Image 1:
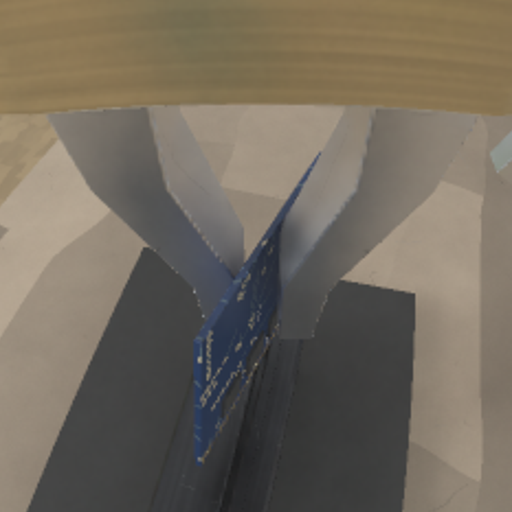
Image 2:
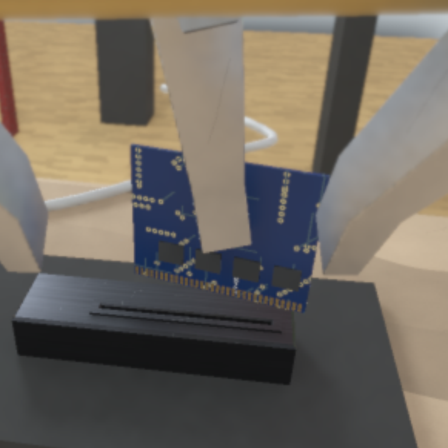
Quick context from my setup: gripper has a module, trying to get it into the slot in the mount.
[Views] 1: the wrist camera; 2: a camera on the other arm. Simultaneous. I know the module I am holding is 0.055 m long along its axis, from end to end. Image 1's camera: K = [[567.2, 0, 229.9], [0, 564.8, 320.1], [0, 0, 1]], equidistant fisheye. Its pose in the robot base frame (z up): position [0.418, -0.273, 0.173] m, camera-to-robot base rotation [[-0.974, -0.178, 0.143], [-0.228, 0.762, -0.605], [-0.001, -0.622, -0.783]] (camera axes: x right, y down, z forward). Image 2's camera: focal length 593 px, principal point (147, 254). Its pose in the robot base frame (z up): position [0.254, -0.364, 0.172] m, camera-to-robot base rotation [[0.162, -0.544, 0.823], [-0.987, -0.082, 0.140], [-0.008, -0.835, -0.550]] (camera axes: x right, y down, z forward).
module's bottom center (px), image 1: (251, 371)
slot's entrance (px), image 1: (245, 425)
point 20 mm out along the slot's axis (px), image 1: (247, 389)
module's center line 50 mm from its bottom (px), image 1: (269, 244)
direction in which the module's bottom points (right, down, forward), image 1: [-0.05, 0.61, 0.79]
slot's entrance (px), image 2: (184, 313)
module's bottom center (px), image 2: (216, 291)
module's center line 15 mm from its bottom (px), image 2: (218, 259)
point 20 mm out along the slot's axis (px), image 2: (185, 271)
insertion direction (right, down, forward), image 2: [0.01, 0.84, 0.55]
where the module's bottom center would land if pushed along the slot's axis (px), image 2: (214, 315)
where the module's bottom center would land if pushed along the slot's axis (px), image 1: (250, 391)
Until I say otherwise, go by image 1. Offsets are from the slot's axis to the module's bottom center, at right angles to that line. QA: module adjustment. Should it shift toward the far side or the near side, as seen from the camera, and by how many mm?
Near side, 11.5 mm
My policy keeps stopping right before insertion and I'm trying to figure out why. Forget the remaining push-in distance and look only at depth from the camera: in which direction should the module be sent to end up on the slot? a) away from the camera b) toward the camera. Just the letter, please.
b
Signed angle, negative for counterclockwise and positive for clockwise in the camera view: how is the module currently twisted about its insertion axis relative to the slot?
13°
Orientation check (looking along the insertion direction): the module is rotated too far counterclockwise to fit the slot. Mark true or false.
False
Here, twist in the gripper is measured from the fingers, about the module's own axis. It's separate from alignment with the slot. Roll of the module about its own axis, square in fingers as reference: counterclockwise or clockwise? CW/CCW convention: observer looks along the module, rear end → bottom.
clockwise
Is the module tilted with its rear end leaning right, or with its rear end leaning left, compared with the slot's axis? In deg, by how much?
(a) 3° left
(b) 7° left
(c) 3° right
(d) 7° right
c
